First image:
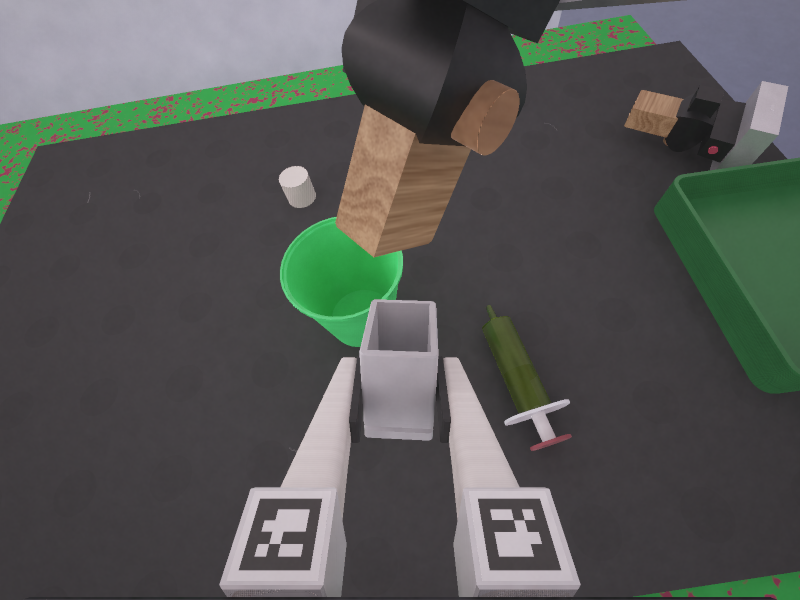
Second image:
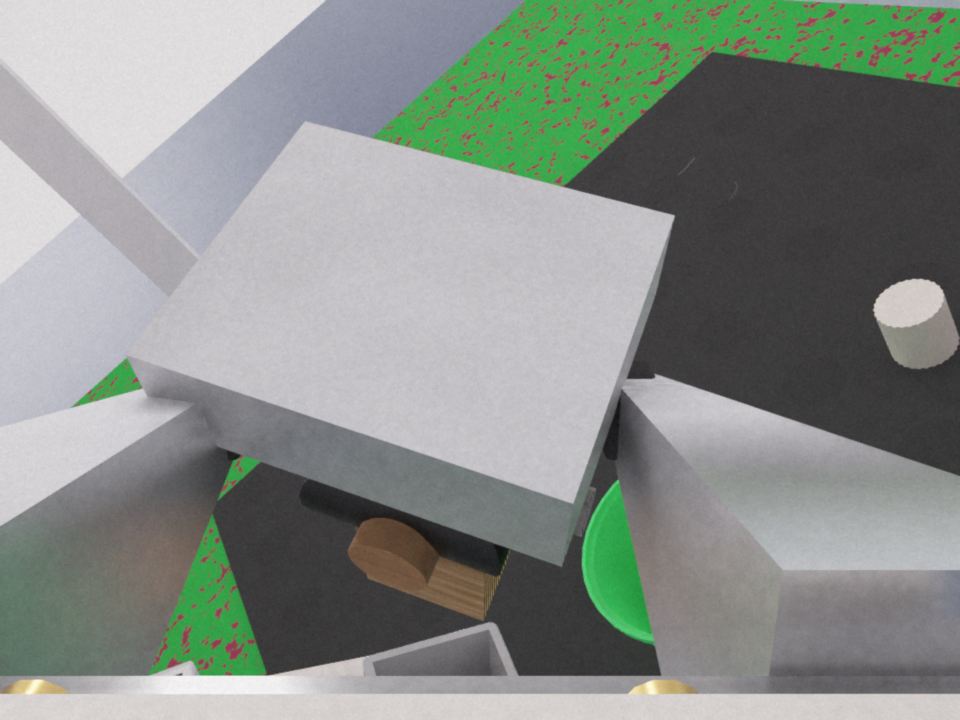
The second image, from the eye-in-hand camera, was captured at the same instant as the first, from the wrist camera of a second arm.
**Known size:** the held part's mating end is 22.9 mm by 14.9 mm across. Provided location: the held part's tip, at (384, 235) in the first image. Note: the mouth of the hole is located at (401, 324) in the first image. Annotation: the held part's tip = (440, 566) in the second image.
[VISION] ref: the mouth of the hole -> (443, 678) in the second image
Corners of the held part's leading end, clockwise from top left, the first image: (336, 227), (393, 218), (428, 243), (373, 257)
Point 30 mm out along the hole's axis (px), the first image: (402, 227)
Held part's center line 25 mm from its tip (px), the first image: (417, 141)
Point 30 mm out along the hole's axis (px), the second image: (435, 575)
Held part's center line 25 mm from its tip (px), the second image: (435, 503)
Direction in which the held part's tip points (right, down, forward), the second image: [0.00, 0.60, 0.80]
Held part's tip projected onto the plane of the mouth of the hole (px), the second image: (446, 657)
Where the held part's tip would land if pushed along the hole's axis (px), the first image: (386, 320)

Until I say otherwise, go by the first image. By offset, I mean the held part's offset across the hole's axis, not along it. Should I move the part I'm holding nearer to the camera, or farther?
I should move it nearer.

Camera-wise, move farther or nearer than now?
Nearer

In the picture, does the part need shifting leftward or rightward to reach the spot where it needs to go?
It needs shifting rightward.

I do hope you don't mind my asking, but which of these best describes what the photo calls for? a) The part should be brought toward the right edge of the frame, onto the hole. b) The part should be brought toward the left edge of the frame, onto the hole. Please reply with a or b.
a

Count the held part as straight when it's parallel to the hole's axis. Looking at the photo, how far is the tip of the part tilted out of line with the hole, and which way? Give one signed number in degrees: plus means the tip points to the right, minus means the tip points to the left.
-18°

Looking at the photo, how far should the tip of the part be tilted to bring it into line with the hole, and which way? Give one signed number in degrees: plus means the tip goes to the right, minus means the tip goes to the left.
18°

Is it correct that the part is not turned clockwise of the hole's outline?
No

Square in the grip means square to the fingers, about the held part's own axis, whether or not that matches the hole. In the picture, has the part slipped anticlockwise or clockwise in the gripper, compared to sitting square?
clockwise

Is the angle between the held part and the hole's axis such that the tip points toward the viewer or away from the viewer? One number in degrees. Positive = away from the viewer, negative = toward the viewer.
6

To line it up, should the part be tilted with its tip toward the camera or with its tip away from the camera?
Tilt it 6° with its tip toward the camera.

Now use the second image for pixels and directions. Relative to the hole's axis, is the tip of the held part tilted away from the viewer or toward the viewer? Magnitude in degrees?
Away, 19°

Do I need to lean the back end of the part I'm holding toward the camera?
No.

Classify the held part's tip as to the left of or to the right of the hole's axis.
Right

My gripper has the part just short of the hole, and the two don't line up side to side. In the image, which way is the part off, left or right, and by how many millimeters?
Right, 1.1 mm
